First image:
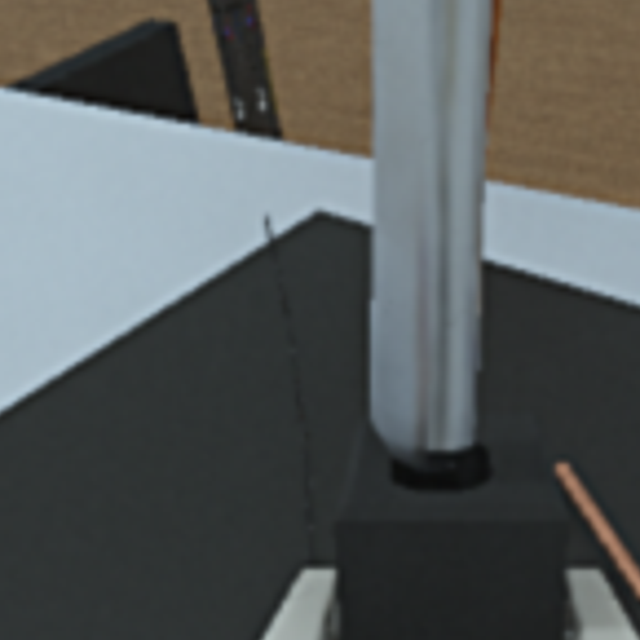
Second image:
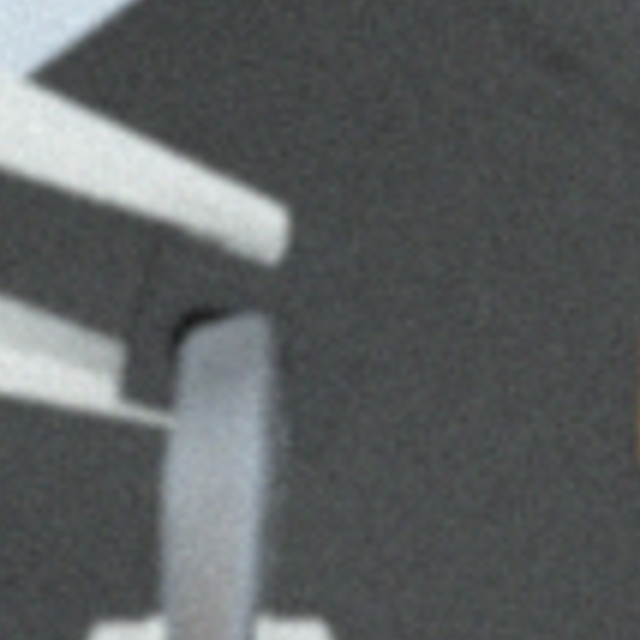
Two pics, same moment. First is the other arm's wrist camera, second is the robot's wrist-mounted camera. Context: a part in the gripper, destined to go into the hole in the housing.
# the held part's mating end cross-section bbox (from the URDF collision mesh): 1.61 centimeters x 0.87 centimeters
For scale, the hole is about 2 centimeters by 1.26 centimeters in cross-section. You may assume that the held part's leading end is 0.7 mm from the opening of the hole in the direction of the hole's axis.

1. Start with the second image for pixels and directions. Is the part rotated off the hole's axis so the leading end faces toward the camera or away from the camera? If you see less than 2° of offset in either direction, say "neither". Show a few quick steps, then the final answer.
If it were straight, the part would be seen about 19° from end-on
It's seen about 20° from end-on
Its back end leans 20 - 19 = 1° away from the camera, so its leading end points toward the camera
Answer: neither
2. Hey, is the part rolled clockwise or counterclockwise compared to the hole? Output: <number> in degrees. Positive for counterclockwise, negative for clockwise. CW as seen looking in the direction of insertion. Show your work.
Across its leading end, its midline runs from (204, 346) to (259, 330)
Matched to the hole, that would run from (204, 329) to (259, 347)
So it's rolled about 36° counterclockwise
Answer: 36
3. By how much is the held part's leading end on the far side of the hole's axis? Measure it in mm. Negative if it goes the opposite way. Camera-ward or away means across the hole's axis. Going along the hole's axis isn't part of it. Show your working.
The second image: leading end at (232, 338), hole at (227, 350)
The first image: leading end at (421, 458), hole at (440, 463)
Let g be the gap along the axis, d the offset away from the second image's camera, and s the offset to the right in the second image
s ≈ 0.8 mm
In the second image it looks -1.9 mm out along the axis: 0.33 g + 0.94 d = -1.9
In the first image it looks 0.7 mm out along the axis: 0.94 g + 0.12 d + 0.33 s = 0.7
Solving: g = 0.8 mm, d = -2.3 mm
Answer: -2.3
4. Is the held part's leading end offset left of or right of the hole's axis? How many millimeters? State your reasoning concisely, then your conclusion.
Leading end at (232, 338), hole at (227, 350)
Gap along the axis ≈ 0.7 mm
Pushed straight in, it lands at (232, 337)
Its miss has a component of 4.9 px right
Scale that way ≈ 6.08 px/mm
Offset = 4.9 / 6.08 = 0.8 mm
Answer: Right, 0.8 mm
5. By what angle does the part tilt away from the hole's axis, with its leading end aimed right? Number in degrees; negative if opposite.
2
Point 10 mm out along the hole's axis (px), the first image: (440, 387)
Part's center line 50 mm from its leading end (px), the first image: (430, 39)
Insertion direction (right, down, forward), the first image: [0.00, 0.96, 0.29]
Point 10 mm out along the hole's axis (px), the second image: (228, 371)
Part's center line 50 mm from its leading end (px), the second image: (223, 468)
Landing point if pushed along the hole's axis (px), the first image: (421, 463)
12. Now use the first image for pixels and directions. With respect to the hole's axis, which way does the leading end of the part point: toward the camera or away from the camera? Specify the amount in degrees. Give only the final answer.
Away, 2°
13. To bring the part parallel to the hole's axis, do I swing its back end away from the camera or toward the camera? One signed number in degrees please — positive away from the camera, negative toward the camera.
2
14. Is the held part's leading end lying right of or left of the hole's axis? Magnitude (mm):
Left, 2.4 mm
